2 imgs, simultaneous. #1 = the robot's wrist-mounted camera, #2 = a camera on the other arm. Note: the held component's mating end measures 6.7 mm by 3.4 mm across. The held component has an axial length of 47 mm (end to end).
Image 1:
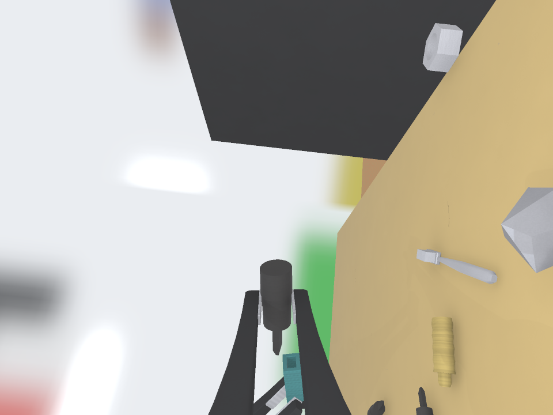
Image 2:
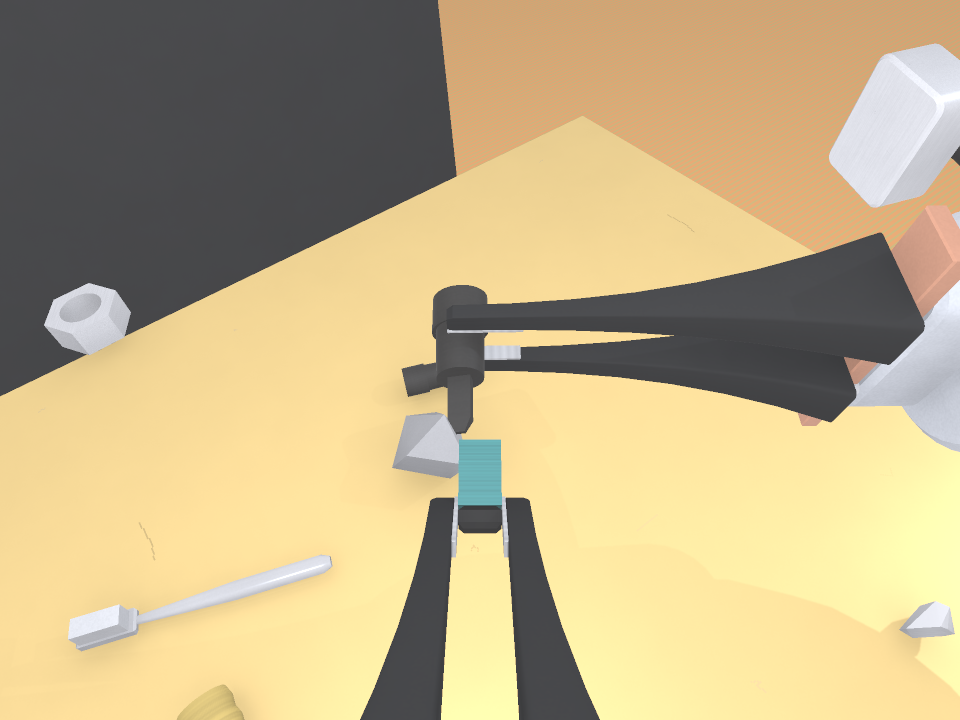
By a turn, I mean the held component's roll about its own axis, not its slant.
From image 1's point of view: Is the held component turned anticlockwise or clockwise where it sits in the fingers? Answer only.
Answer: clockwise

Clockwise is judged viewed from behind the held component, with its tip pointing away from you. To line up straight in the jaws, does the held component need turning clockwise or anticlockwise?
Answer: anticlockwise
